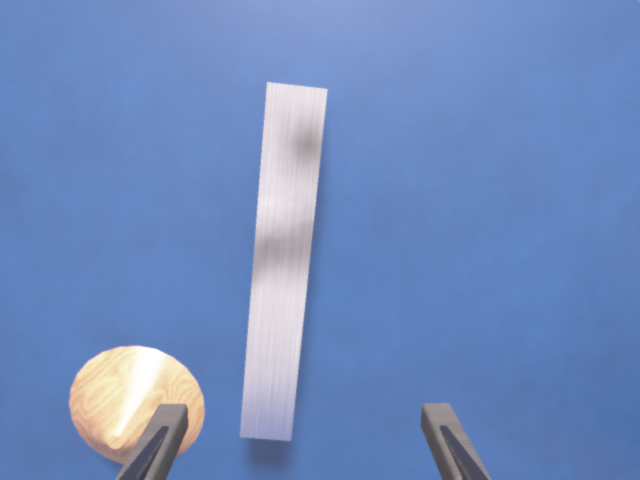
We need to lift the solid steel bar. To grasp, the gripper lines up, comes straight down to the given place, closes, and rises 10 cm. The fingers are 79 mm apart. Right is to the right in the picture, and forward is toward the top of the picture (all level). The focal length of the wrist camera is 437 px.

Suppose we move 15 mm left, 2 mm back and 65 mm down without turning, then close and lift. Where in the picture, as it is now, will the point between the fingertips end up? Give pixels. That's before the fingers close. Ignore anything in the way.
[275, 339]

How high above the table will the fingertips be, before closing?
41 mm

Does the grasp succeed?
No
